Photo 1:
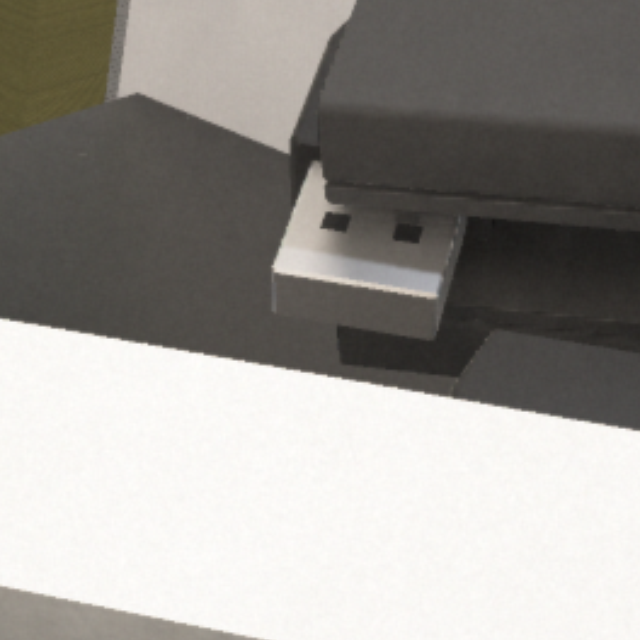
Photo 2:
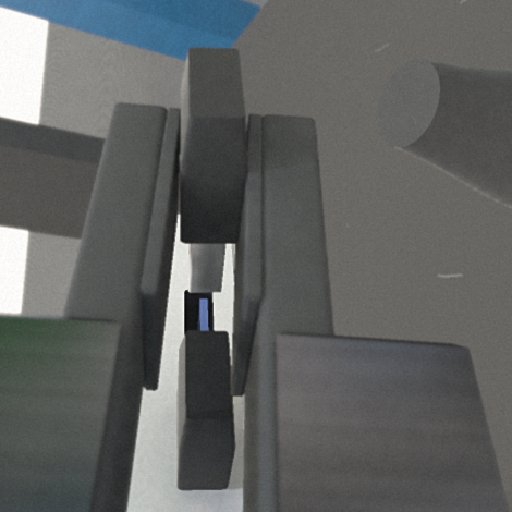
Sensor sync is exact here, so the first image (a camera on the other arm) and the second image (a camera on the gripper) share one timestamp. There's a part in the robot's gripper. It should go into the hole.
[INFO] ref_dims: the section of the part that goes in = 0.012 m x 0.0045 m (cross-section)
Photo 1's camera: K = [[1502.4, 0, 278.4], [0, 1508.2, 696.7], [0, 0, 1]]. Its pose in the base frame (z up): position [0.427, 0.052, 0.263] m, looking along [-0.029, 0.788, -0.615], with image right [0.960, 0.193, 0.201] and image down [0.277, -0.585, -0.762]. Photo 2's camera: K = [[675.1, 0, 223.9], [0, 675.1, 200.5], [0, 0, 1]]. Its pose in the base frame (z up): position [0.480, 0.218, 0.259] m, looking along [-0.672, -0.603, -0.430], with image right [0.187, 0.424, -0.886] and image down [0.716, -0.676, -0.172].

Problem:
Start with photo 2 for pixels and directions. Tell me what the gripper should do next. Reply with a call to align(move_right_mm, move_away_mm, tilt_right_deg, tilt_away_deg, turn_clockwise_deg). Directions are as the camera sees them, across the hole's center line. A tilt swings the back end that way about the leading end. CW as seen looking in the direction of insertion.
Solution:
align(-0.1, 4.2, 0, 0, 0)
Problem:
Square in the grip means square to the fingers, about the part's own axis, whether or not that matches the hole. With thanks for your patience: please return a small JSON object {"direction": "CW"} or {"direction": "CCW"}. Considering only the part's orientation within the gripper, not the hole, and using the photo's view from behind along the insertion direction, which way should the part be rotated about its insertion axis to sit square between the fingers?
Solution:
{"direction": "CW"}
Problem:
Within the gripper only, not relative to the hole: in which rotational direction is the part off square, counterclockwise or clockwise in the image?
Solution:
Counterclockwise
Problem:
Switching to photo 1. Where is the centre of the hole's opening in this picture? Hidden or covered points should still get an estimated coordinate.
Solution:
(213, 530)
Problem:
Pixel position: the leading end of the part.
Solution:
(353, 306)
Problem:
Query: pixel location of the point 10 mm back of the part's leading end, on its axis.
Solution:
(383, 212)
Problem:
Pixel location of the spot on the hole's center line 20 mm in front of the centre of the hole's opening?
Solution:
(290, 313)
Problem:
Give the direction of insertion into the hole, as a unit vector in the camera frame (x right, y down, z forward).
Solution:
[-0.25, 0.82, -0.51]
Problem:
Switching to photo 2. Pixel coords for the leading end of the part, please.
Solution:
(204, 259)
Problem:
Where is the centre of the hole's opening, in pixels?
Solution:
(199, 319)
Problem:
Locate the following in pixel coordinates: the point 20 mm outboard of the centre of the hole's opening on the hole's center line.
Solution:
(204, 242)
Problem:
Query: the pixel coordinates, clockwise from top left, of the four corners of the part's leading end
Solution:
(187, 227), (218, 227), (221, 293), (188, 293)
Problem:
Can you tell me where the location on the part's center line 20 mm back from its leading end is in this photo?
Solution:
(210, 154)
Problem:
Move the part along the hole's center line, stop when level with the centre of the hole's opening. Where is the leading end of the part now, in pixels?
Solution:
(197, 341)
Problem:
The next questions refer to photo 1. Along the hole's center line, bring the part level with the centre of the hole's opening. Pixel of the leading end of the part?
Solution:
(276, 539)
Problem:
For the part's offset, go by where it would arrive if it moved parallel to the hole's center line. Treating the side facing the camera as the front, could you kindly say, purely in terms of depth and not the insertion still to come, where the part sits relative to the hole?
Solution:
In front of it
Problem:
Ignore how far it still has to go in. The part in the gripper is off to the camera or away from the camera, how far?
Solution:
To the camera, 1 mm.
